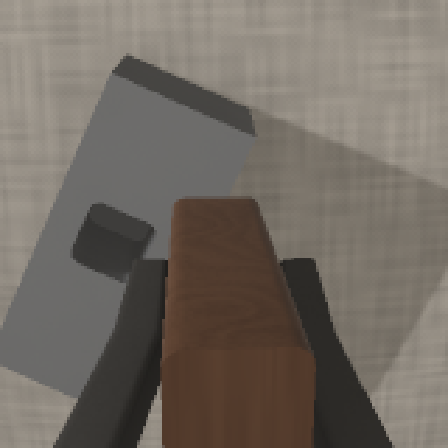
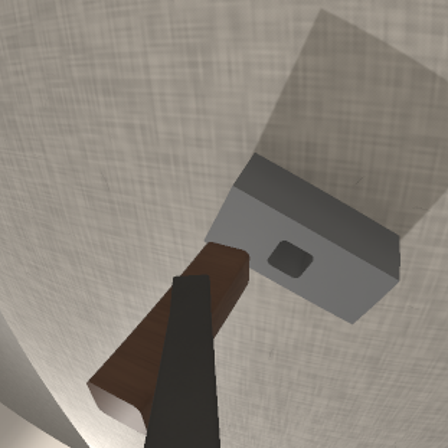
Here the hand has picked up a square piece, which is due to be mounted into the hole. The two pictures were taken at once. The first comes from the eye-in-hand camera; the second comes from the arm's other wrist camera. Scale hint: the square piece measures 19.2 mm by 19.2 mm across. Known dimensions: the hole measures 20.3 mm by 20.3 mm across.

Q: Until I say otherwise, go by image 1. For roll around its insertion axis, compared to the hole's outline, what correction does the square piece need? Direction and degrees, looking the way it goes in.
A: Clockwise 25°

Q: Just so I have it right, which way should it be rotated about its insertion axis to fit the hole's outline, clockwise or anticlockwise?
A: Clockwise

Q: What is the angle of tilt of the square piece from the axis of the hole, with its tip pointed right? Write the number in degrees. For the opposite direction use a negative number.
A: -1

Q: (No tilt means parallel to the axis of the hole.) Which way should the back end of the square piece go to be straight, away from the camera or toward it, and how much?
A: Away from the camera, 4 degrees.

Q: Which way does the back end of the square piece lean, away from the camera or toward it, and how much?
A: Toward the camera, 4 degrees.

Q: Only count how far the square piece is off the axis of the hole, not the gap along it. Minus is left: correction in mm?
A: -24.8 mm

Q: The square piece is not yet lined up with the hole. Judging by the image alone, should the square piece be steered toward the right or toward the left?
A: Toward the left

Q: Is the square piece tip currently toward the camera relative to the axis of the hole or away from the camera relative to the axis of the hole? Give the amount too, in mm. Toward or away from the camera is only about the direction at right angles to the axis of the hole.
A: toward, 23.9 mm

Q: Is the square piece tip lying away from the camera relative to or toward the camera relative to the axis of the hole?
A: toward

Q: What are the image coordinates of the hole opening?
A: (112, 243)

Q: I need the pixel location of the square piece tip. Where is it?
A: (215, 238)

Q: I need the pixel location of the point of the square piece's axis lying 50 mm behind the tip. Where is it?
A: (227, 332)

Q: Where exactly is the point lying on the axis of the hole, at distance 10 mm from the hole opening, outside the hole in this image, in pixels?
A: (108, 257)

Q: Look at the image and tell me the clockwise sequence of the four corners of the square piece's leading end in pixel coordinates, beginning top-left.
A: (171, 197), (259, 196), (258, 277), (173, 279)

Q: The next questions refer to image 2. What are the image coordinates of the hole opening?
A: (290, 260)

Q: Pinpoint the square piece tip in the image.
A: (227, 264)

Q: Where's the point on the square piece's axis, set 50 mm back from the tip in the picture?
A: (163, 352)

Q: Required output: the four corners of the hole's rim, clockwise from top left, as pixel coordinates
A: (282, 238), (316, 257), (296, 280), (265, 262)

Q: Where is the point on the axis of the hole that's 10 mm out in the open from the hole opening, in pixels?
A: (285, 272)

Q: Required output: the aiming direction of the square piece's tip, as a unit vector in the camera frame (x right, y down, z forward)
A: [0.50, -0.40, 0.77]

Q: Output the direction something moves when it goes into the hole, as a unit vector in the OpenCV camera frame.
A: [0.44, -0.44, 0.78]

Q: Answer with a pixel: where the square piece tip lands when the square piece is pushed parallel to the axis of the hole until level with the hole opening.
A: (257, 208)

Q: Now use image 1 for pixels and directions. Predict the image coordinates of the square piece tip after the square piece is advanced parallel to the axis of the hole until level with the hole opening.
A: (215, 182)

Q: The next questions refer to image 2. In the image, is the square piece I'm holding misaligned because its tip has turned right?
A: Yes

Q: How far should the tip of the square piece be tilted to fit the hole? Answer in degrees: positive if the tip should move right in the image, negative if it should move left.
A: -4°
